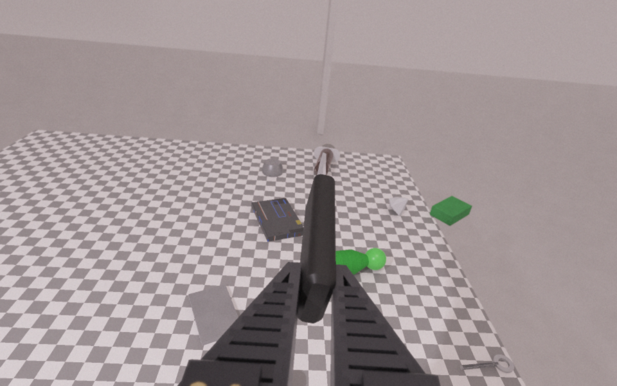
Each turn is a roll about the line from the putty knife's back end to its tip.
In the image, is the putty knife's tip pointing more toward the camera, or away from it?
away
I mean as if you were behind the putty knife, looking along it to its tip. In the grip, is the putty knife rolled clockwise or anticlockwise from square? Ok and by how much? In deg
12° clockwise
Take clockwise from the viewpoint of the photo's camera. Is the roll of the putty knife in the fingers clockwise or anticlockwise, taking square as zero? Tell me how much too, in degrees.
12° clockwise
